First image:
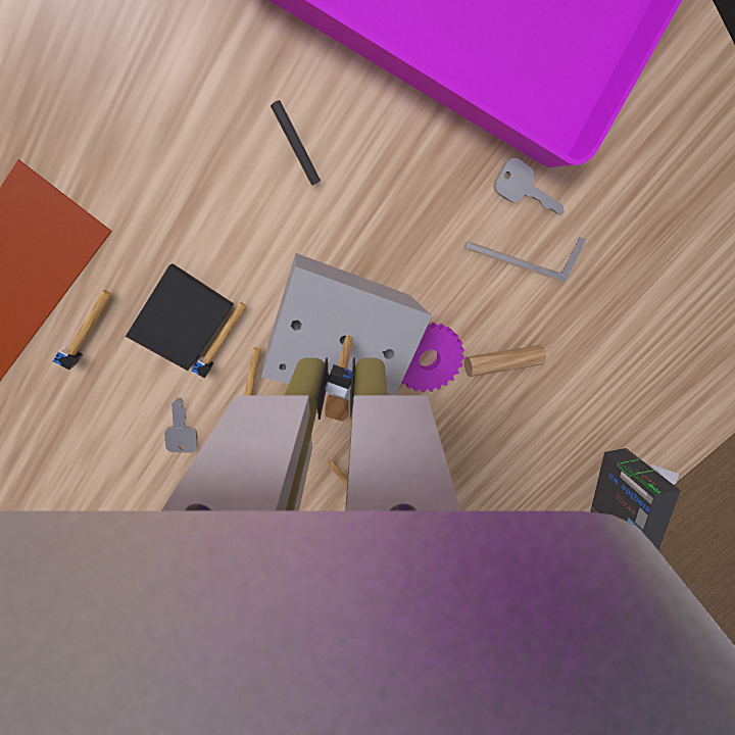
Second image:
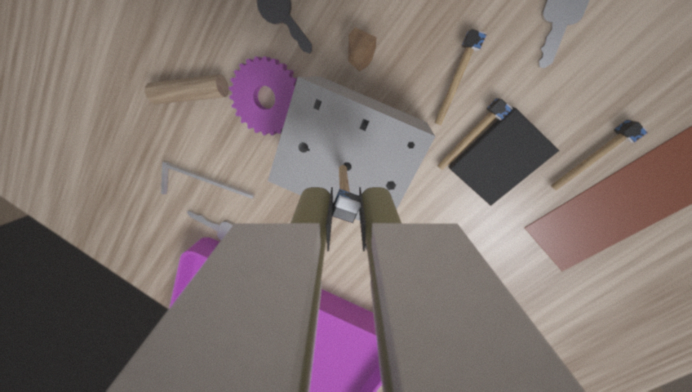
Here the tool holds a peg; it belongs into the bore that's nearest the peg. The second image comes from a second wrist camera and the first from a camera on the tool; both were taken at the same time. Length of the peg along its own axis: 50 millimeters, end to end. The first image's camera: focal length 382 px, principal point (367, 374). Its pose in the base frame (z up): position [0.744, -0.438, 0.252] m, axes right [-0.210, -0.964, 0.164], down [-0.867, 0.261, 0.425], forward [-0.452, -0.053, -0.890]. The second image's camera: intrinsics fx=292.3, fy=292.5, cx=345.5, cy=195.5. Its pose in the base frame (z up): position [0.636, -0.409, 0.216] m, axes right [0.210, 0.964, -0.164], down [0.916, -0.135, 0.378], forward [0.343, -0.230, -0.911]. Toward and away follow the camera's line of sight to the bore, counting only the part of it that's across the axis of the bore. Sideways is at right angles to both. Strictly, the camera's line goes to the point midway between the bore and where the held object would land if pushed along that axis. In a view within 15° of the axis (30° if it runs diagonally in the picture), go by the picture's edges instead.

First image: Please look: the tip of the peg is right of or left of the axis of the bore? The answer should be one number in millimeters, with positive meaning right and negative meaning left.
2.3
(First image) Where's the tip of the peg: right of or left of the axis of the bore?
Right
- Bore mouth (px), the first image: (344, 340)
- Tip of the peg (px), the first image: (349, 339)
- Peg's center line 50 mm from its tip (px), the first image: (338, 385)
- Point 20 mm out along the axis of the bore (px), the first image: (349, 355)
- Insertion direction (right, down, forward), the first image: [-0.16, -0.42, 0.89]
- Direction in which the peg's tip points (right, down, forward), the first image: [0.04, -0.43, 0.90]
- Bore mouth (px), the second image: (347, 166)
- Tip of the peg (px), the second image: (342, 169)
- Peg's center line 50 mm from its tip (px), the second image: (346, 210)
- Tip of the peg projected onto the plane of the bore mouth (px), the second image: (343, 168)
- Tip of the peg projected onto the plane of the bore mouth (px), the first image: (348, 338)
